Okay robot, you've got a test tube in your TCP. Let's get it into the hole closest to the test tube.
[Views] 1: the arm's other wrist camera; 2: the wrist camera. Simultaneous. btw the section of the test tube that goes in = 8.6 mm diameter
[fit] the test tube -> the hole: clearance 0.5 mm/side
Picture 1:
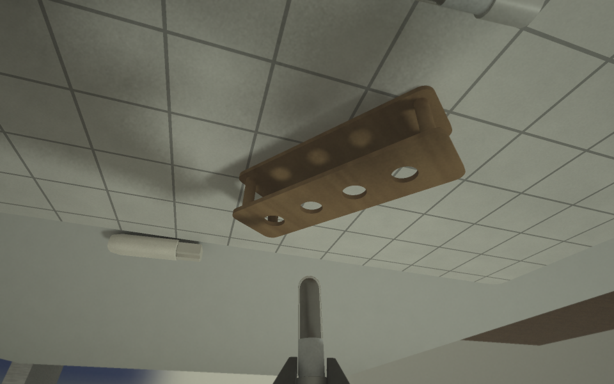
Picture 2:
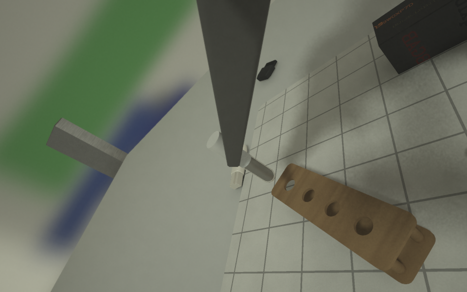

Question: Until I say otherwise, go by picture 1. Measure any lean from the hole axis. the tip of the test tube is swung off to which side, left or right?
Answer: left

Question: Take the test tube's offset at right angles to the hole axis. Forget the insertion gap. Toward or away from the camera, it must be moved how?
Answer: Toward the camera
